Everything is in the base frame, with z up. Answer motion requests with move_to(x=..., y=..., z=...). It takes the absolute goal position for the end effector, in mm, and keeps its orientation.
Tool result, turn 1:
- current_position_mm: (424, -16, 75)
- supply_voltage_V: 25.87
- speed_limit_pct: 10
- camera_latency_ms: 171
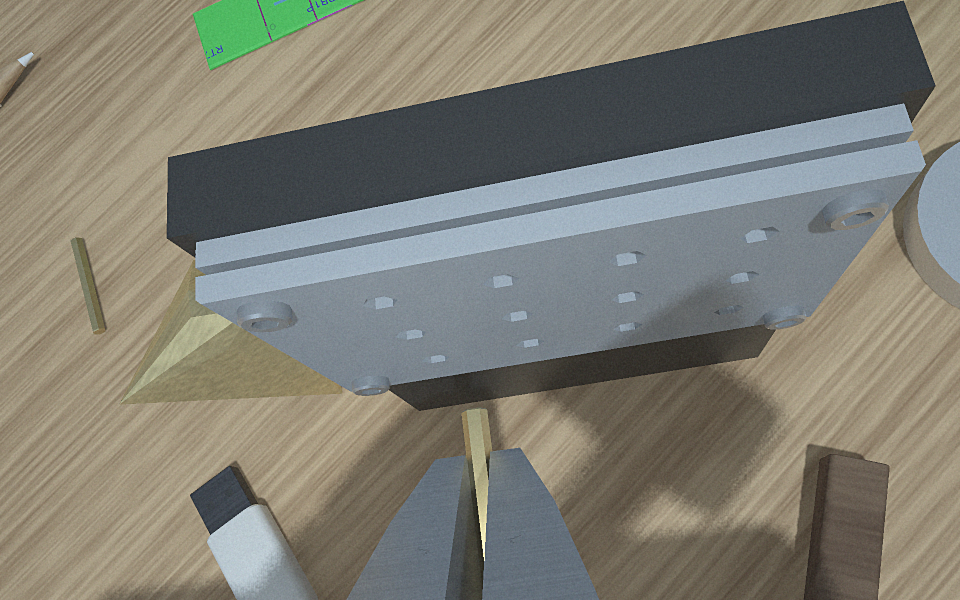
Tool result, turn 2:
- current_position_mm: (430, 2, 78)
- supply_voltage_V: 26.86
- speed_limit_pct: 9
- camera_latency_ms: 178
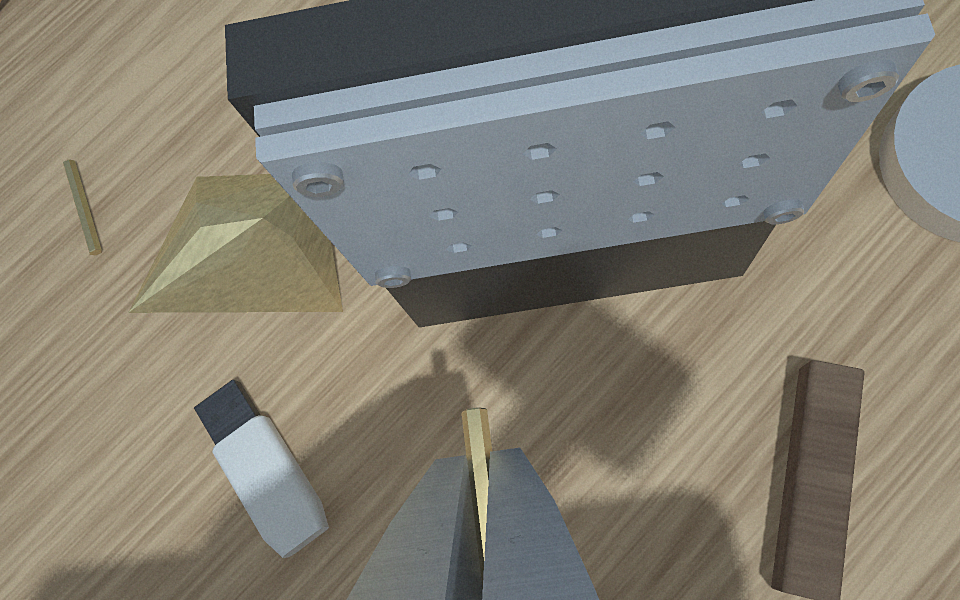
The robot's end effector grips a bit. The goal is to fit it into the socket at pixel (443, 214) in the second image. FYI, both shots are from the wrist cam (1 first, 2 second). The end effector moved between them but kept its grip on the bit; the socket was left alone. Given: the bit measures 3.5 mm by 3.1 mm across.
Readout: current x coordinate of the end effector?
430 mm
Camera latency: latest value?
178 ms
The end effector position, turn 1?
(424, -16, 75)
